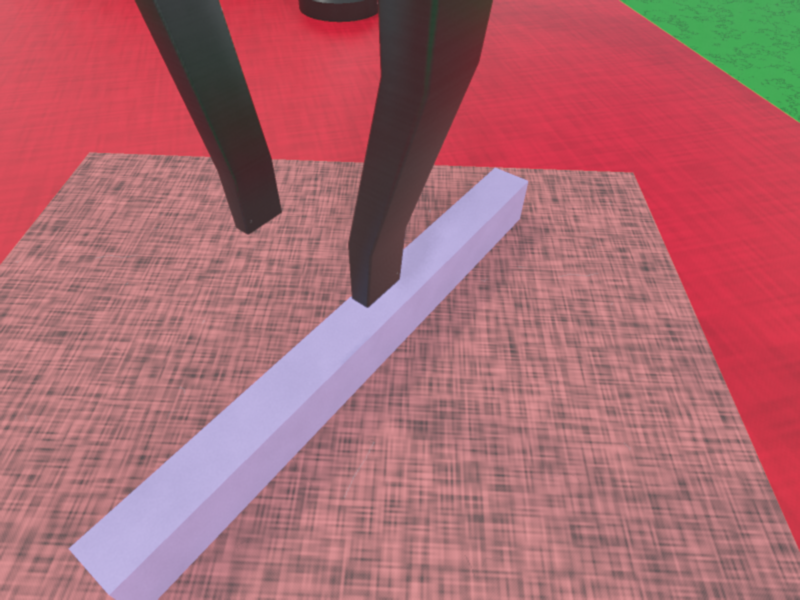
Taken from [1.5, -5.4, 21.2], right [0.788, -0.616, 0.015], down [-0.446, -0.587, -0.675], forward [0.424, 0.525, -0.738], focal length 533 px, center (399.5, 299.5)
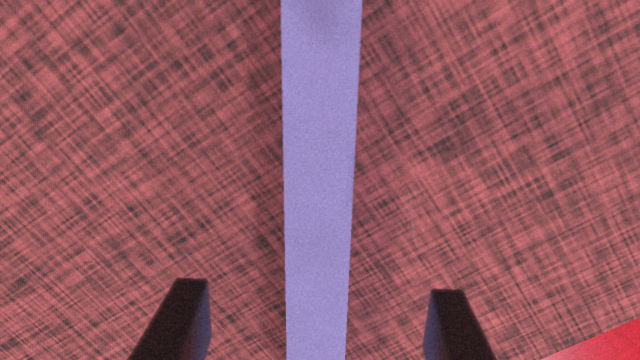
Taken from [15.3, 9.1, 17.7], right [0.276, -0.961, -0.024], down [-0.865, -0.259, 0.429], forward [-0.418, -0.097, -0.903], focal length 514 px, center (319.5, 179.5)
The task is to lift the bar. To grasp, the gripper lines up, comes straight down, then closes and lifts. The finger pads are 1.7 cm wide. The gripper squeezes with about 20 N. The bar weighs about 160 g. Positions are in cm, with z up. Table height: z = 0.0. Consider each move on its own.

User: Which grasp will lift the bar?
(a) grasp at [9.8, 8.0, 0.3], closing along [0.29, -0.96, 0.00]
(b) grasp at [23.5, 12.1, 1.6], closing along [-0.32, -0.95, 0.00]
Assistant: (a)
